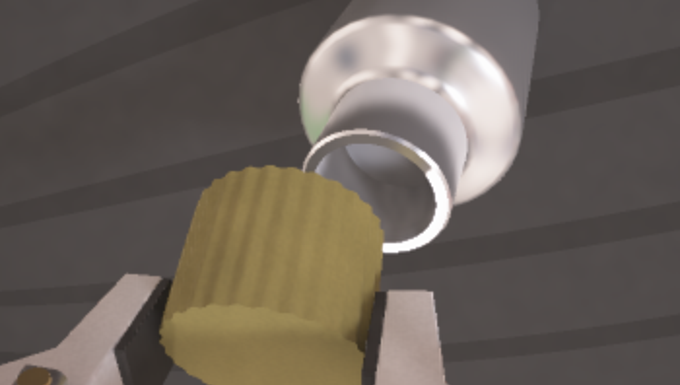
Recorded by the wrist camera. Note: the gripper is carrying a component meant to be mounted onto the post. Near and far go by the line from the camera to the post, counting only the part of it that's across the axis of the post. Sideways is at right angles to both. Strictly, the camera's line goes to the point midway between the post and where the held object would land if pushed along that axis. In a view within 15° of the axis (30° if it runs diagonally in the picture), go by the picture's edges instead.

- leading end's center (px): (289, 231)
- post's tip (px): (374, 196)
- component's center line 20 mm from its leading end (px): (269, 333)
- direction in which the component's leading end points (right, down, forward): [0.02, -0.68, 0.73]
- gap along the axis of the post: 11 mm
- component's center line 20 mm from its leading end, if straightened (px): (243, 317)
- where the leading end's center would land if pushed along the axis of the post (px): (309, 192)
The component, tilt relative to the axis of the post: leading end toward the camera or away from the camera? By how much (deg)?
toward, 5°
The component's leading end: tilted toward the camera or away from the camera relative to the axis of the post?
toward
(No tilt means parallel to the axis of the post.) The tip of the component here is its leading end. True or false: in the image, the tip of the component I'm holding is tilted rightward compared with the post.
False
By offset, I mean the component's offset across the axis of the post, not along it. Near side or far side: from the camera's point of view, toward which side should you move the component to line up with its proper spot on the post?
Near side
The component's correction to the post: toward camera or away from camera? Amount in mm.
Toward camera, 6 mm.
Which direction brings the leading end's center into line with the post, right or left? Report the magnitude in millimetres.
right, 11 mm
